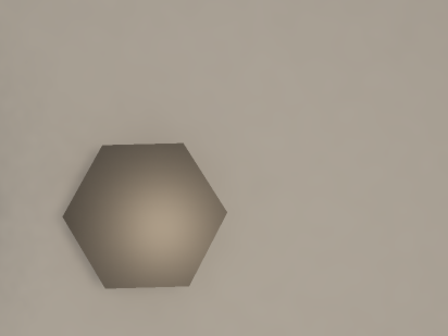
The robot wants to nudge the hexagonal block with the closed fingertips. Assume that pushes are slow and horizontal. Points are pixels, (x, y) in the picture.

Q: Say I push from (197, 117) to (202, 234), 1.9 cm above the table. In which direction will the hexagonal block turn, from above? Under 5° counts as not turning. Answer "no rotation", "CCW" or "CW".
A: CW

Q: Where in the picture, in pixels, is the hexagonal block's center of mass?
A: (143, 215)

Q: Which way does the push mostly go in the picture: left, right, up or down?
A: down
